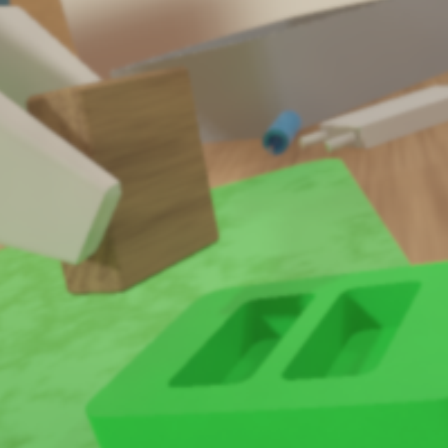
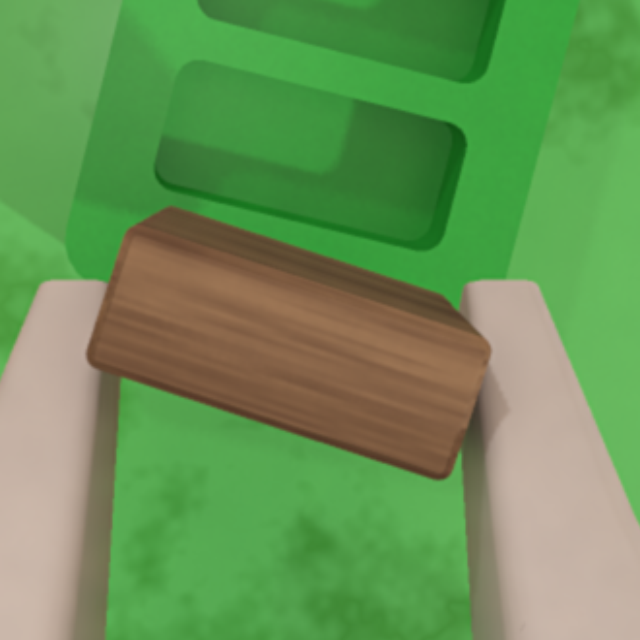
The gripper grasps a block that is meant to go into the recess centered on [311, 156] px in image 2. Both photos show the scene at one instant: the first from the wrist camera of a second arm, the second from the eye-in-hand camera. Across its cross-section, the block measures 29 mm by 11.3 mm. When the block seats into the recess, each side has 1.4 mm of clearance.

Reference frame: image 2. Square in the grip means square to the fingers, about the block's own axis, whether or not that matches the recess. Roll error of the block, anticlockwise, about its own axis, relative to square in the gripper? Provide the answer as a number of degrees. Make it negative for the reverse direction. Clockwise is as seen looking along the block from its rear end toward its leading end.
-18
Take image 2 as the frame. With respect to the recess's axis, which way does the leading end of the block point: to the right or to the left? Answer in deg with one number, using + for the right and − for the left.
5
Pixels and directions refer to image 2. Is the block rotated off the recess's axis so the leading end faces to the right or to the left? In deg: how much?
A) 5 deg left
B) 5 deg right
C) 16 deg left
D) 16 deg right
B
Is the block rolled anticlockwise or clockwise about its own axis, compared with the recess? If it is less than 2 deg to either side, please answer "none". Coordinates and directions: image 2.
Clockwise
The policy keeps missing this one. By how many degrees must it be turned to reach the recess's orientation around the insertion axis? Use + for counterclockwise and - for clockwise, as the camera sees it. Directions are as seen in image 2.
4°
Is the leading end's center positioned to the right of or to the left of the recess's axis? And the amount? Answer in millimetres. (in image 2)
3.6 mm left
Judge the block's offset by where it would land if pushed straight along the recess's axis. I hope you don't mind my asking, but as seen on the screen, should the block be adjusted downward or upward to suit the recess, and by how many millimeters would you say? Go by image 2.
Upward, 13.2 mm
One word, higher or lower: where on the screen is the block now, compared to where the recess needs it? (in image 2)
lower
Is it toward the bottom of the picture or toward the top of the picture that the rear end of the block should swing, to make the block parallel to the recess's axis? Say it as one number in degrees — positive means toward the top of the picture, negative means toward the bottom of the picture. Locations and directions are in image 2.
-4
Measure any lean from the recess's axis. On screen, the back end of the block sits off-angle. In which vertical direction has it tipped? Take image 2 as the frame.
Up
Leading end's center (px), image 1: [148, 267]
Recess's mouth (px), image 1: [246, 336]
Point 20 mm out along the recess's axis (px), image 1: [210, 217]
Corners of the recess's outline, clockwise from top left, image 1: [245, 299], [319, 291], [247, 383], [161, 388]
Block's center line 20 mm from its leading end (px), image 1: [123, 144]
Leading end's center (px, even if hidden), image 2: [288, 305]
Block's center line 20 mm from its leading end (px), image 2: [288, 334]
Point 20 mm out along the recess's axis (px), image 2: [333, 175]
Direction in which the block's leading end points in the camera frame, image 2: [0.00, -0.01, 1.00]
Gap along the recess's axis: 13.4 mm
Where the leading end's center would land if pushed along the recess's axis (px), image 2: [278, 280]
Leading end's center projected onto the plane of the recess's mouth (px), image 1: [173, 342]
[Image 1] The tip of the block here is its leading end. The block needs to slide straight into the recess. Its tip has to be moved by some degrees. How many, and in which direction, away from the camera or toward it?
3 degrees, away from the camera.
